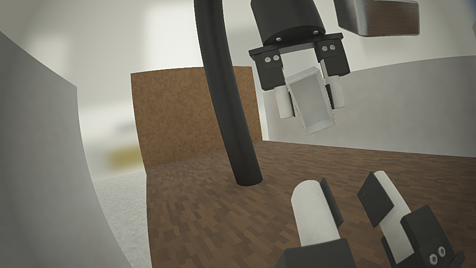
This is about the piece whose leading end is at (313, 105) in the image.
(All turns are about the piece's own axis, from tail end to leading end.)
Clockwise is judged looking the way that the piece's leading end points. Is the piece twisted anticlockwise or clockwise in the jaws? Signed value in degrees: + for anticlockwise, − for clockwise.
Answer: -11

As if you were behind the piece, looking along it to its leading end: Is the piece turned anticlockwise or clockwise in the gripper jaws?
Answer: Clockwise

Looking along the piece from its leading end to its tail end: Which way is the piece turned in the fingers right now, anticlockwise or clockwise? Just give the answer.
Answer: Anticlockwise

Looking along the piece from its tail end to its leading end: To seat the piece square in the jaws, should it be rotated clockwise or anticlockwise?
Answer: Anticlockwise
